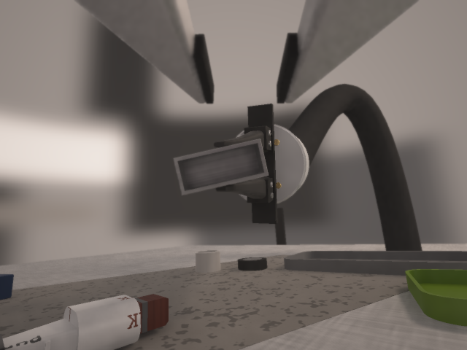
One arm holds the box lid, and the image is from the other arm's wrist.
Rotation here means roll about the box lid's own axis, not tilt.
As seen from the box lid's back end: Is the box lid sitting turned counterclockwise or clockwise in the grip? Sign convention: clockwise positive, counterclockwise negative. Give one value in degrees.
10

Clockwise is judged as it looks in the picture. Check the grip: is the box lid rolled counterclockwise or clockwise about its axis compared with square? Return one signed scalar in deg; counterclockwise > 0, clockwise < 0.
10

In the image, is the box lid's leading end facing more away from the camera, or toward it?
Toward
